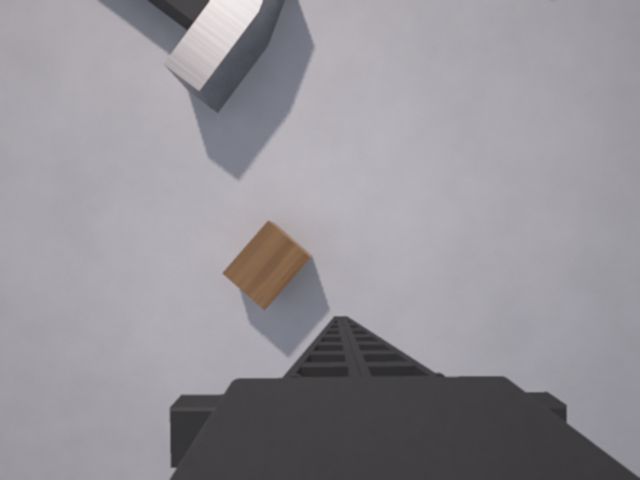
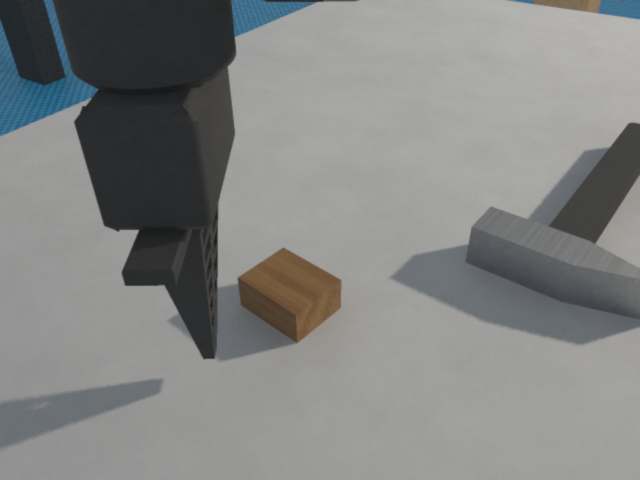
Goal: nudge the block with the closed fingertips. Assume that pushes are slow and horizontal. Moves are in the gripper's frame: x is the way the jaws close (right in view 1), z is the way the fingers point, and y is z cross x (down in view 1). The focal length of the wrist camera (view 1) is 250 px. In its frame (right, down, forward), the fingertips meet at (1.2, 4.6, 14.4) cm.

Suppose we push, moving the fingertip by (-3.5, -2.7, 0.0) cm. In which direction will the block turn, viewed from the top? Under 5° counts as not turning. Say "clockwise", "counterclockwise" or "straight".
straight

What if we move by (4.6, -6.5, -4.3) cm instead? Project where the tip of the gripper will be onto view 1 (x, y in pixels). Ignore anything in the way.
(462, 190)
